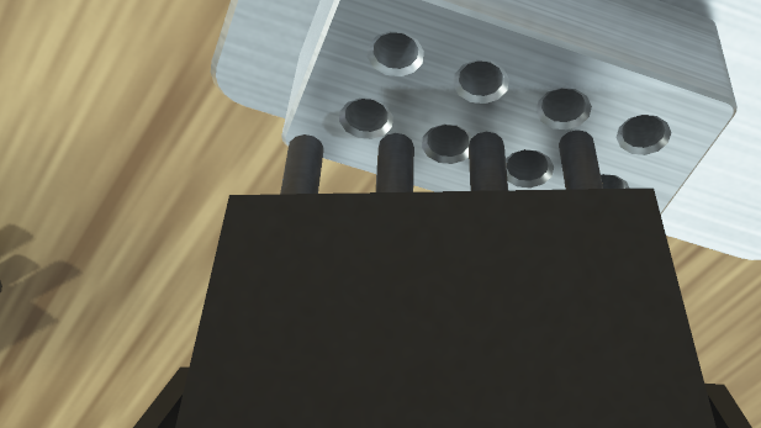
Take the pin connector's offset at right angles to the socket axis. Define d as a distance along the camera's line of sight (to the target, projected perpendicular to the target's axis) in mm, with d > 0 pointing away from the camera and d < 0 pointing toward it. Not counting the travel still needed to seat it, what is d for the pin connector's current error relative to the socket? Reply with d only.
3.7
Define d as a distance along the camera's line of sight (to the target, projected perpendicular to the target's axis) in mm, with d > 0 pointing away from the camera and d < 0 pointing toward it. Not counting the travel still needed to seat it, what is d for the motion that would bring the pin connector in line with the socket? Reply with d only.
-3.7
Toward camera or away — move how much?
3.7 mm toward the camera.
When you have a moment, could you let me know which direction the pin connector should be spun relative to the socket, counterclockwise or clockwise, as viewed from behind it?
Clockwise
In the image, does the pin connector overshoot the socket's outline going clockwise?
No.
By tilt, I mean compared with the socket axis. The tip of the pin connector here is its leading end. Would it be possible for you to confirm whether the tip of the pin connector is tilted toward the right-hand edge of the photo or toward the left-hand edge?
It is tilted toward the left-hand edge.
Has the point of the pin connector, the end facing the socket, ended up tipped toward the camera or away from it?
Away from it
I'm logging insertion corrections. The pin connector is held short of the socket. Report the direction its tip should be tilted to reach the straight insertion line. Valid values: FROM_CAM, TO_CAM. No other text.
TO_CAM
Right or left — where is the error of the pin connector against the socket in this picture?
Left
